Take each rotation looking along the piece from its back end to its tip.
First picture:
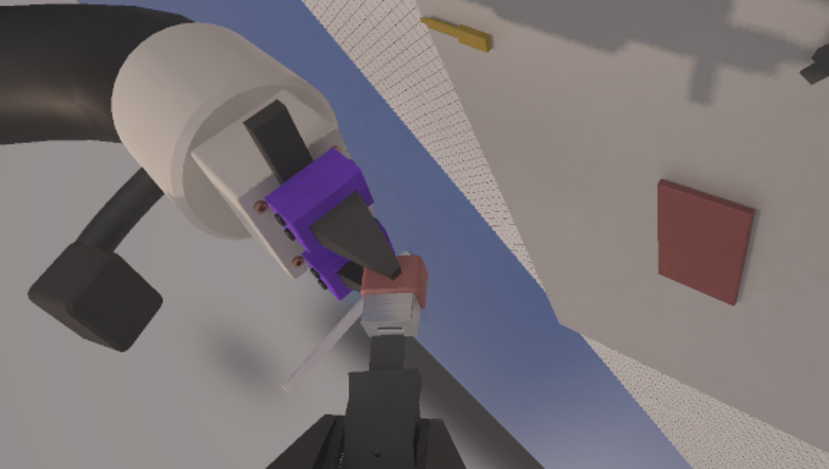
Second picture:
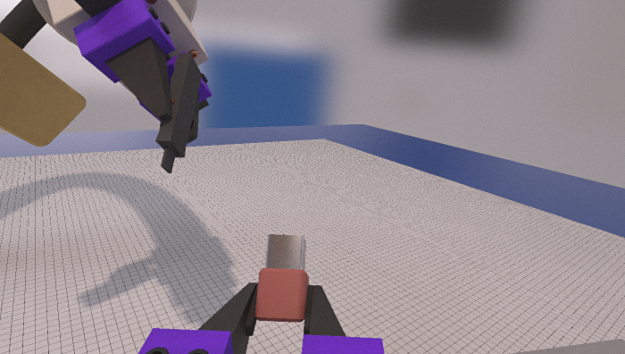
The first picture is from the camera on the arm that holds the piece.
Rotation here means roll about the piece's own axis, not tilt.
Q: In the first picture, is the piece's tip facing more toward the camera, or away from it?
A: away

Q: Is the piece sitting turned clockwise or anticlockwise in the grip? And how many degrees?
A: 8 degrees anticlockwise
